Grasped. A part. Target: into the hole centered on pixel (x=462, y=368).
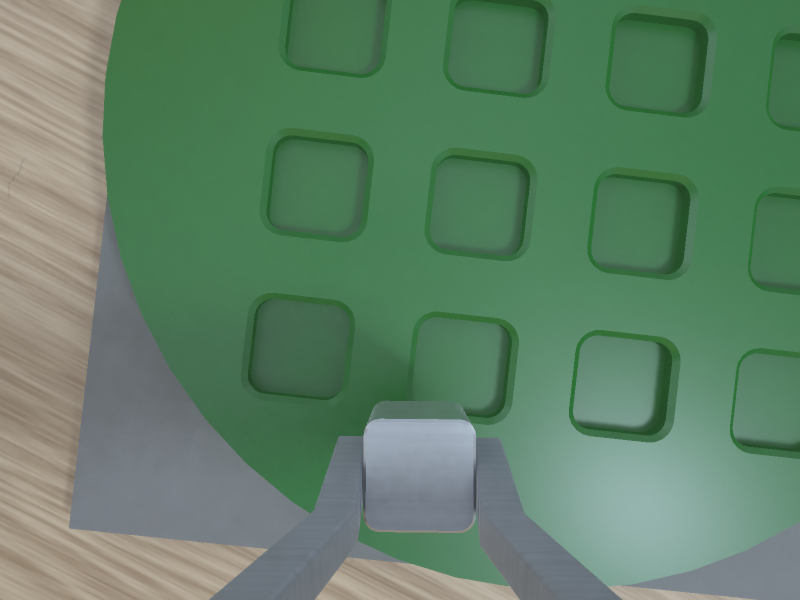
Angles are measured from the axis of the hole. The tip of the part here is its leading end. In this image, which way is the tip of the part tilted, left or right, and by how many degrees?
Right, 2.3 degrees
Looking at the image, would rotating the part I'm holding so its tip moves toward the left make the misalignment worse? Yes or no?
No
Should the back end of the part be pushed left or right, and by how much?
Right, 2.3°
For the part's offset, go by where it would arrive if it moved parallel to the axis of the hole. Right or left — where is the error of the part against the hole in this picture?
Left
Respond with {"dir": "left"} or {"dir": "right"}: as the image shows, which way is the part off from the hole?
{"dir": "left"}
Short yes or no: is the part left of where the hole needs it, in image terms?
Yes
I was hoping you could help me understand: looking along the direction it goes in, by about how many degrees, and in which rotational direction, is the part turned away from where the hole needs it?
6.1° counterclockwise
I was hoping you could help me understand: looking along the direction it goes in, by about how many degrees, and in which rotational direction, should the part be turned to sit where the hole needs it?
6.1° clockwise
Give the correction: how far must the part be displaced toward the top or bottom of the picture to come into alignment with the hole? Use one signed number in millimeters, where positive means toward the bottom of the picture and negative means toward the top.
-19.5 mm
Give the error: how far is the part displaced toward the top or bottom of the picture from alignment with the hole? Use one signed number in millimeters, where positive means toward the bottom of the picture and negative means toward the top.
+19.5 mm
